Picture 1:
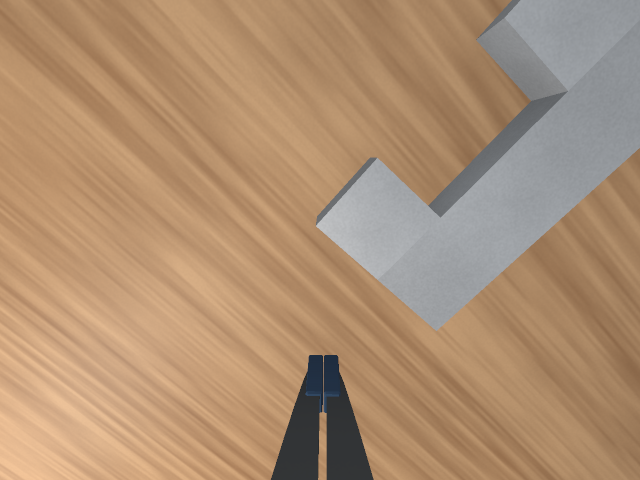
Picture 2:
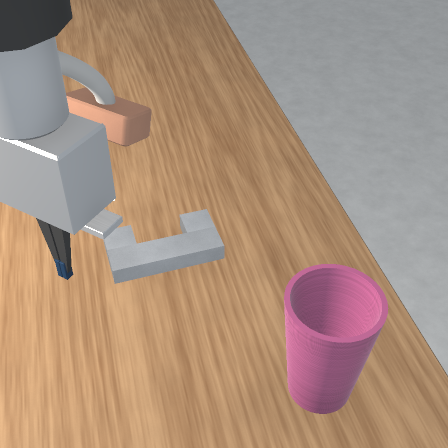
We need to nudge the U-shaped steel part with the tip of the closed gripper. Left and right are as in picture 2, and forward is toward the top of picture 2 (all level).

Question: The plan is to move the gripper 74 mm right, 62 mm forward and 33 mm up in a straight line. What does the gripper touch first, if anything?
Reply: Nothing
